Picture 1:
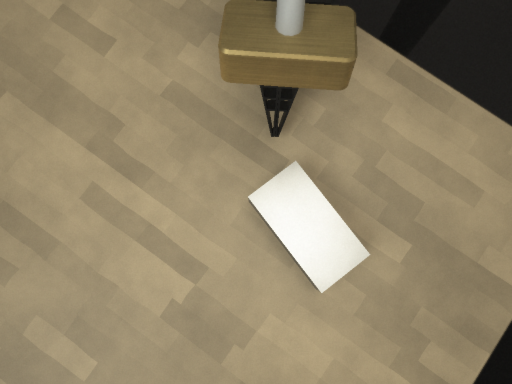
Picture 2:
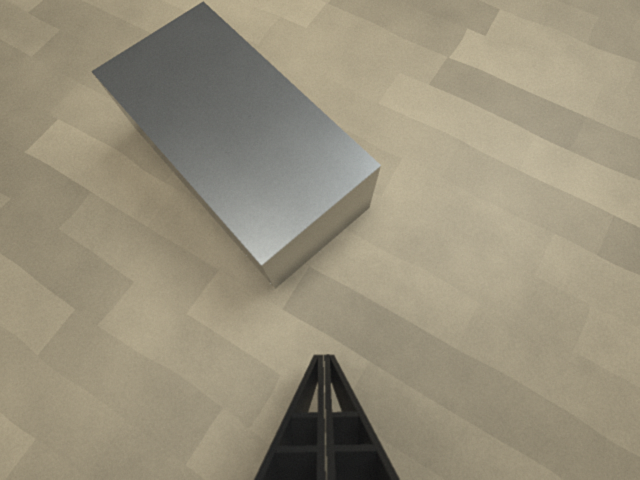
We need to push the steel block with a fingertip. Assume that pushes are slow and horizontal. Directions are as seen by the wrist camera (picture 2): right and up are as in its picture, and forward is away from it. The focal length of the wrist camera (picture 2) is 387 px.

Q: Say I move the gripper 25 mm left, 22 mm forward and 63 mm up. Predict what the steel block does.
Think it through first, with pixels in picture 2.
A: The push goes from (324, 365) to (257, 179).
In picture 2, it goes mostly up.
The center of mass is at (239, 144). Projected to the push's height, it's at (242, 152).
The push's line passes through the center of mass.
Pushing up, through the center of mass, slides it with almost no turn.
Answer: It slides along with almost no turn.
